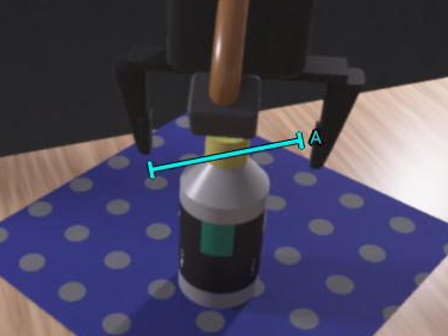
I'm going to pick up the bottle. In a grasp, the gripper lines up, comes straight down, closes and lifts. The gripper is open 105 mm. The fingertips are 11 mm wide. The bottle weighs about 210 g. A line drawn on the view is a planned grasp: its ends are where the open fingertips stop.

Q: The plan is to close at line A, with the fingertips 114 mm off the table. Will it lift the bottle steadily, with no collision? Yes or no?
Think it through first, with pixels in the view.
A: Open fingertips: [151, 169] and [300, 140]
Way in: clear.
The fingers overlap it by 18 mm from their tips.
Width at the pads: 27 mm
Once gripped, the pads press on it head-on.
Weight: about 210 g
Center of mass: [221, 224], 1 mm horizontally from the middle of where it's gripped
The pads can hold that.
Answer: Yes
